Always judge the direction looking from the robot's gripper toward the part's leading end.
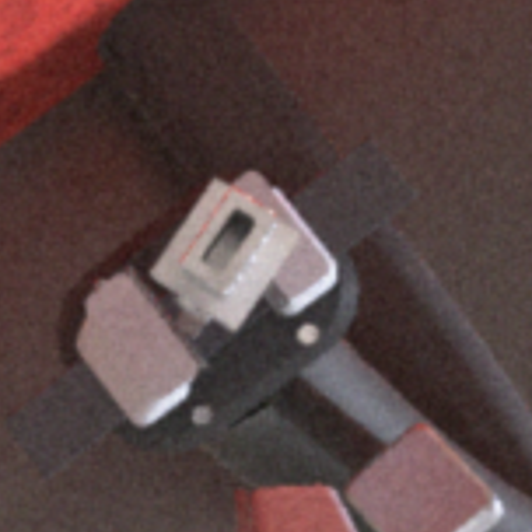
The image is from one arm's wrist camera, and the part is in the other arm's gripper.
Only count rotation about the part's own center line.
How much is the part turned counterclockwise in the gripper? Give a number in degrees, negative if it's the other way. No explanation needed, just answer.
-18
